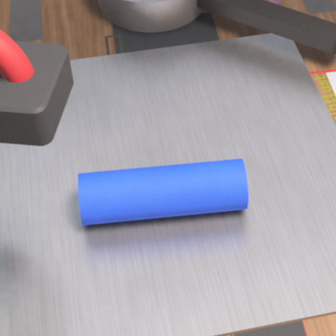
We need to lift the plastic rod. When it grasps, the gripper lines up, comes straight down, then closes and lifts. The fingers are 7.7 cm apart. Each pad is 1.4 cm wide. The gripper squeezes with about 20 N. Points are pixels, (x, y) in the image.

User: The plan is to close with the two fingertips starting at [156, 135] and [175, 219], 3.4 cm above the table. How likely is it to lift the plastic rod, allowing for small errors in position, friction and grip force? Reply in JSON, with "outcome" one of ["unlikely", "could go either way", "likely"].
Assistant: {"outcome": "unlikely"}
